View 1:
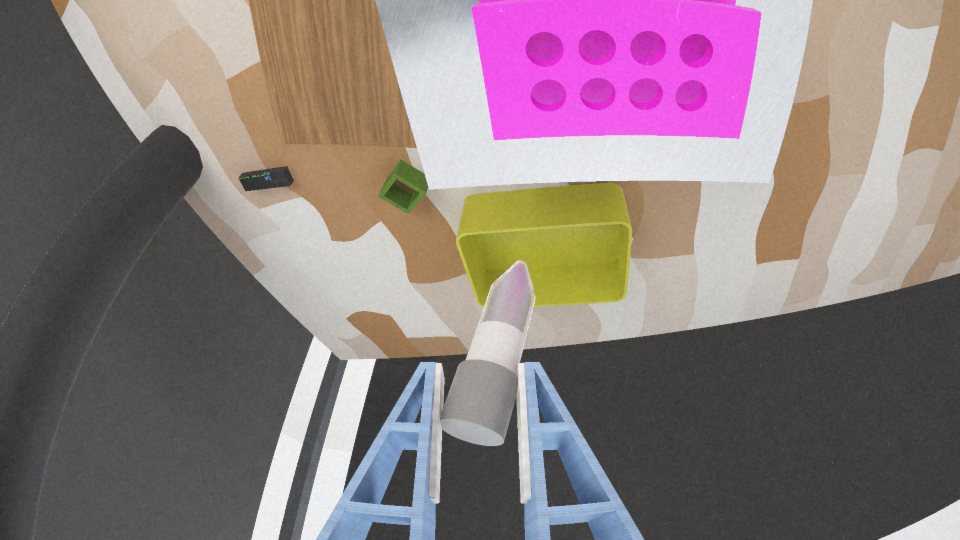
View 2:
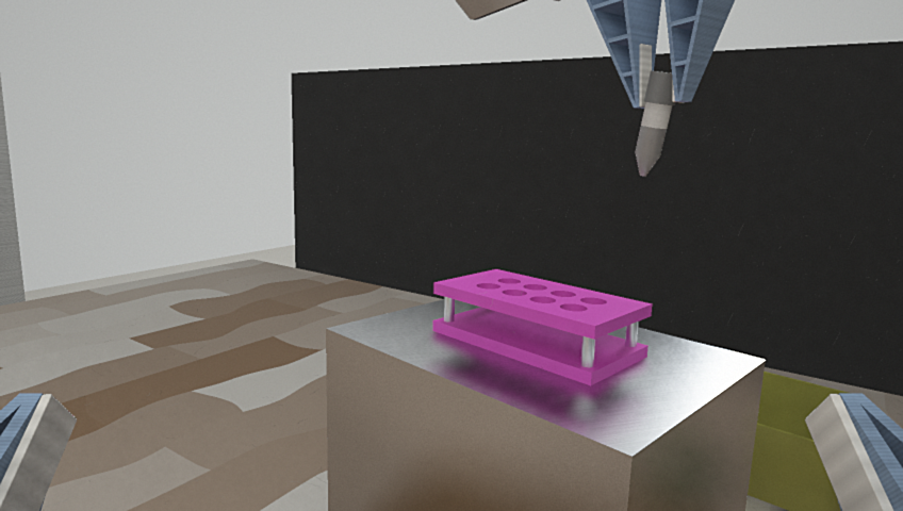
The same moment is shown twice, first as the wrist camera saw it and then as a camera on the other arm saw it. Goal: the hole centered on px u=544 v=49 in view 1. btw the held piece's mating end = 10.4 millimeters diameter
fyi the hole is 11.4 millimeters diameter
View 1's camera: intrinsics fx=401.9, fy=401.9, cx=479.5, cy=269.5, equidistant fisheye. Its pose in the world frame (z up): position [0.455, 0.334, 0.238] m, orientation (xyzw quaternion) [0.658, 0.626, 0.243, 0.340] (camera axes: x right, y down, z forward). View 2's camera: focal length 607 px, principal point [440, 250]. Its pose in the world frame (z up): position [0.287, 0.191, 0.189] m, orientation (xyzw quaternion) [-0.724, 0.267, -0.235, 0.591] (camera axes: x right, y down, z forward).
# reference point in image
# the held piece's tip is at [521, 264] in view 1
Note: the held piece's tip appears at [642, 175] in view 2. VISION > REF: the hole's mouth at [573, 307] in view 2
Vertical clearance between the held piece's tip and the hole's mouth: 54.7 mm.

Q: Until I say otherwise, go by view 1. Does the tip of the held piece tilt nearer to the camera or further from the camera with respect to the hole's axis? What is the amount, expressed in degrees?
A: further, 1°
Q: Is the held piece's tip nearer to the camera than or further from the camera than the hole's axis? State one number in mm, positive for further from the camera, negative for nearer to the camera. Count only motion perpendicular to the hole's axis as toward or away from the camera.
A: 34.3
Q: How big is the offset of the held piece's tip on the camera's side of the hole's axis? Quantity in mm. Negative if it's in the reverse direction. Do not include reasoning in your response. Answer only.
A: -34.3
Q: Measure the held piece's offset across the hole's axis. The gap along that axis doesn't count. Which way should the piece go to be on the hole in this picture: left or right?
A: right
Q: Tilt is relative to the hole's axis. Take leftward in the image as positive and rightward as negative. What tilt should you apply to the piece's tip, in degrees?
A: 10°
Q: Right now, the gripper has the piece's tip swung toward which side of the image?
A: Right
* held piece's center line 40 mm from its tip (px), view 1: [475, 419]
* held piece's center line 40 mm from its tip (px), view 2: [664, 80]
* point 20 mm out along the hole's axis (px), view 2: [576, 260]
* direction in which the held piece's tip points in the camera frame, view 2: [-0.12, 0.94, 0.32]
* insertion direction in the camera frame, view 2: [-0.02, 0.98, 0.19]
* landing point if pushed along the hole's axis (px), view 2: [632, 297]
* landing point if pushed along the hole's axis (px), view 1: [526, 145]
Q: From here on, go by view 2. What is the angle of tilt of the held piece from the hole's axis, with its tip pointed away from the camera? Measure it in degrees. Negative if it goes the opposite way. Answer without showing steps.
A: 6
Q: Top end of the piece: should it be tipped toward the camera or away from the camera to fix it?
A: away
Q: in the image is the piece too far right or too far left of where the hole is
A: too far right
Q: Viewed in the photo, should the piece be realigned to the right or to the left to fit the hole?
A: Left
